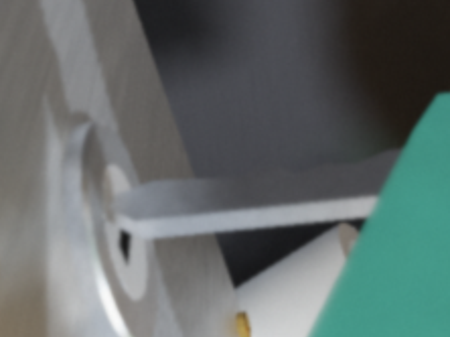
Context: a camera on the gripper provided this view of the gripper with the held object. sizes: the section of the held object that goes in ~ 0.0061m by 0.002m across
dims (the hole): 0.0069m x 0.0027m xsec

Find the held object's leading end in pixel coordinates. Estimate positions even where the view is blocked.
(116, 209)
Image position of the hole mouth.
(125, 231)
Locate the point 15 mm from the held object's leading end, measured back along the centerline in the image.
(284, 191)
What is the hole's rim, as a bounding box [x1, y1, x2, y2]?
[117, 195, 133, 268]
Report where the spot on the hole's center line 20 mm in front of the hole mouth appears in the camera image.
(343, 170)
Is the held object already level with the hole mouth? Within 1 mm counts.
Yes
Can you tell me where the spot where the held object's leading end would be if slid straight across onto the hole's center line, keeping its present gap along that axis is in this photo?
(130, 229)
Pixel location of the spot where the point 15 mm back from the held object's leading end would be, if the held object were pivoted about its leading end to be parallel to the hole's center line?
(287, 162)
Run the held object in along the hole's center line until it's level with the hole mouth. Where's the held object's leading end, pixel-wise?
(112, 210)
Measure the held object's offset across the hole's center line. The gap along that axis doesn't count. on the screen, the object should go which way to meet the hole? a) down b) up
a
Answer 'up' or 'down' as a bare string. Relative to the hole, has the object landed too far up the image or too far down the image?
up
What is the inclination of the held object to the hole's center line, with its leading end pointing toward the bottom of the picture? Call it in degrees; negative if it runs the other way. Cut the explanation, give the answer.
-9.2
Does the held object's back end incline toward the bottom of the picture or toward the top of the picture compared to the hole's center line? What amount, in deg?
9.2° down
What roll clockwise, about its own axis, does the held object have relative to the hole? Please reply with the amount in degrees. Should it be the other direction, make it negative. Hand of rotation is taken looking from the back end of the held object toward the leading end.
0.5
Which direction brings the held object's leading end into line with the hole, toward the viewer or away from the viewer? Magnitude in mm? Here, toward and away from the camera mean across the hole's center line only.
3.1 mm away
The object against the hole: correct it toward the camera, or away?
away
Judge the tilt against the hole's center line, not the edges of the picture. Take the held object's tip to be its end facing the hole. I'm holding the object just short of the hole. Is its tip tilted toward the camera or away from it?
Away from the camera.
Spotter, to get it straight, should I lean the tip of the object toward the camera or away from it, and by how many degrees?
Toward the camera, 13.1°
